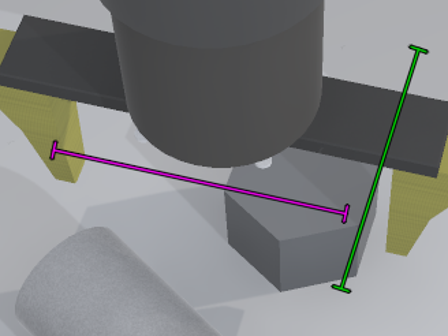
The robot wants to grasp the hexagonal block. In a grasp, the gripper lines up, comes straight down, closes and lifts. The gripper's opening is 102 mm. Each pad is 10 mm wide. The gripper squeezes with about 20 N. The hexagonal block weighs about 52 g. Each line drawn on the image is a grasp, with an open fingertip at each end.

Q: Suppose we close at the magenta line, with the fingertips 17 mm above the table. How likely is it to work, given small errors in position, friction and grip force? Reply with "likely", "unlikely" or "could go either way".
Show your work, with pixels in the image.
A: Open fingertips: [53, 150] and [345, 213]
Way in: a finger hits the hexagonal block at [344, 197].
Answer: unlikely
